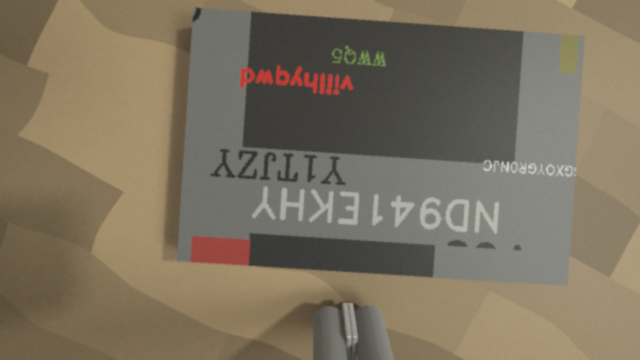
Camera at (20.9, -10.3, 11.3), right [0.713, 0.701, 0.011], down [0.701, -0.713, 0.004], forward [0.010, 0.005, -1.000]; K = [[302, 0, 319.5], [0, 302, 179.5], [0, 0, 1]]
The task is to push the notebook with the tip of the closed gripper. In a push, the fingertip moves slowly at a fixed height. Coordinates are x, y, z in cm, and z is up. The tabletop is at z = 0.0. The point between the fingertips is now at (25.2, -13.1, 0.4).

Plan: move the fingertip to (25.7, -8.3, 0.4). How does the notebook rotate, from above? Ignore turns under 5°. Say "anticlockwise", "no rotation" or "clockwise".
anticlockwise

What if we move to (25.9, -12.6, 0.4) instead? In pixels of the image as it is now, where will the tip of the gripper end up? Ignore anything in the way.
(371, 318)

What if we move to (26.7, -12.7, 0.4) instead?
(383, 337)
